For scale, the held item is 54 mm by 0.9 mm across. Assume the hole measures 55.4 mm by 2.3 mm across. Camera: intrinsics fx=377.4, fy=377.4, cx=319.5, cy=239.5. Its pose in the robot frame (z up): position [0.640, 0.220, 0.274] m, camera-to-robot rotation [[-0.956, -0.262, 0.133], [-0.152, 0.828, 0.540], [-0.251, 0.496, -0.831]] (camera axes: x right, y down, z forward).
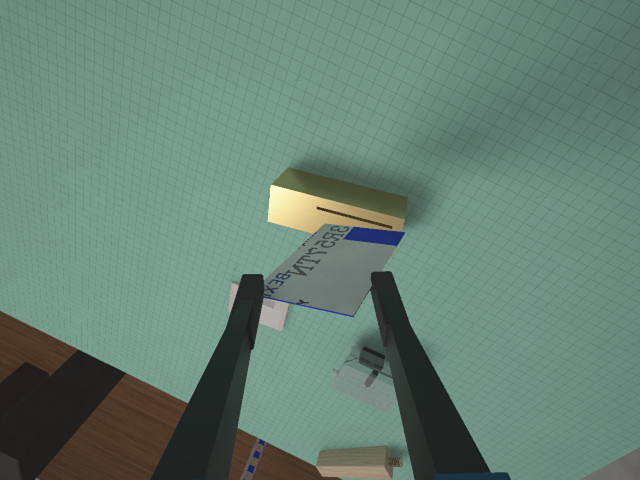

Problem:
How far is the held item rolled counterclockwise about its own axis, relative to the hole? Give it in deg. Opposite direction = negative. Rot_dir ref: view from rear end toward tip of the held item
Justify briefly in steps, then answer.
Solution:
Across its tip, its midline runs from (326, 224) to (402, 232)
Matched to the hole, that would run from (327, 214) to (401, 242)
So it's rolled about 16° counterclockwise
So: 16
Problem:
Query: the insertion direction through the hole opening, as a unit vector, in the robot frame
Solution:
[0.00, 0.00, -1.00]
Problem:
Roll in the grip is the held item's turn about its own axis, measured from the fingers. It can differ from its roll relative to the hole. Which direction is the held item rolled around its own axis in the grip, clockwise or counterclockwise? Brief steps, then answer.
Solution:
Across its tip, its midline runs from (326, 224) to (402, 232)
Square in the fingers, that would run from (326, 220) to (402, 235)
So it's rolled about 5° counterclockwise
So: Counterclockwise
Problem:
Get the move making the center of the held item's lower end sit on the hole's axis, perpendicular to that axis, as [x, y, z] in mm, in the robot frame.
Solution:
[9.1, 8.3, 0.0]
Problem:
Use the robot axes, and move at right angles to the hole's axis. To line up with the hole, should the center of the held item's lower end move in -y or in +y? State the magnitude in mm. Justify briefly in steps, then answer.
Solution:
Move right ≈ -8.2 mm, along [-1.00, 0.10, 0.00]
Move away from the camera ≈ 9.2 mm, along [0.10, 1.00, 0.00]
y: -8.2 × 0.1 + 9.2 × 1.0 = 8.4 mm
So: 8.4 mm +y
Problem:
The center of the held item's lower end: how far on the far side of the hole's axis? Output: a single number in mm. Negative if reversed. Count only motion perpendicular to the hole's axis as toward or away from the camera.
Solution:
-9.2
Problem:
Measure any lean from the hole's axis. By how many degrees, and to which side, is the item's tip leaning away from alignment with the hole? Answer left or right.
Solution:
11 degrees, right
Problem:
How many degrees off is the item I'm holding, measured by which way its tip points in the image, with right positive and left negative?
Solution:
11°
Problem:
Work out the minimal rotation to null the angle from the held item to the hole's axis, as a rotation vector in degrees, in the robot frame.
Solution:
[0, -11, 0]
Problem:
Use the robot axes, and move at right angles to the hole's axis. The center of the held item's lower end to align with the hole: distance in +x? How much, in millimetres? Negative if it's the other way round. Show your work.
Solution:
Move right ≈ -8.2 mm, along [-1.00, 0.10, 0.00]
Move away from the camera ≈ 9.2 mm, along [0.10, 1.00, 0.00]
x: -8.2 × -1.0 + 9.2 × 0.1 = 9.1 mm
So: 9.1
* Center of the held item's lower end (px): (363, 228)
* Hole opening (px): (353, 217)
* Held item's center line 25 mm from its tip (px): (348, 245)
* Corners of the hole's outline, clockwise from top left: (316, 206), (392, 226), (391, 229), (316, 209)
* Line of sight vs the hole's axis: 29°
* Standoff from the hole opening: 25.9 mm
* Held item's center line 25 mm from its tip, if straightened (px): (356, 248)
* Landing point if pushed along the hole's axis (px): (368, 210)
